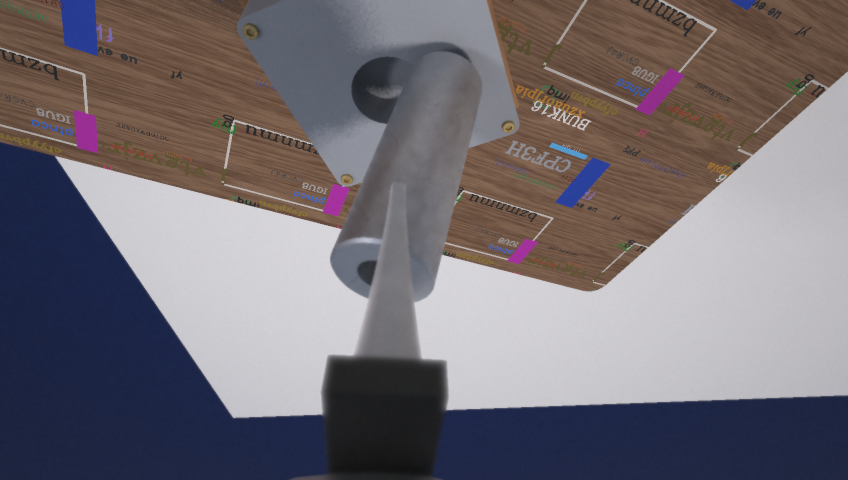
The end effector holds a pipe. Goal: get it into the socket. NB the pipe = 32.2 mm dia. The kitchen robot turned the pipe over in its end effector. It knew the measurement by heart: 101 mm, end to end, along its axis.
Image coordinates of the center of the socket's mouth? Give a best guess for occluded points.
(388, 92)
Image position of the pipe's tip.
(445, 86)
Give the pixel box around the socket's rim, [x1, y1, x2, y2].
[351, 56, 426, 123]
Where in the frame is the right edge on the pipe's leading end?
(482, 90)
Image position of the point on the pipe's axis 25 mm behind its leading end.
(433, 121)
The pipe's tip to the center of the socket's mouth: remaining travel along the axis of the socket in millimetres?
8 mm
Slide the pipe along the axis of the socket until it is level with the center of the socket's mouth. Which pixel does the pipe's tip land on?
(443, 77)
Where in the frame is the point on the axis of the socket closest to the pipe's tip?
(388, 101)
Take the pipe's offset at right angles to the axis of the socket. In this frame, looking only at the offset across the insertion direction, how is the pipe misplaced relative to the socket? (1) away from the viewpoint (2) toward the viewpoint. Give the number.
2
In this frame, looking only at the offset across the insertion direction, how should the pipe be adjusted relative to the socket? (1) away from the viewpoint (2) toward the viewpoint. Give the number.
1
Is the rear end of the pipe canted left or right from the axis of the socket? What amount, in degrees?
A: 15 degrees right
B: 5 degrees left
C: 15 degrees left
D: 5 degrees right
C
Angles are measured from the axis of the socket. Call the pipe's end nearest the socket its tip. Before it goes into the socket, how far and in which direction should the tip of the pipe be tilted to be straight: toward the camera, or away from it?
2° away from the camera
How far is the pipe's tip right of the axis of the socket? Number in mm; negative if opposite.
+25
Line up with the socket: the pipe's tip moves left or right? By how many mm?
25 mm left
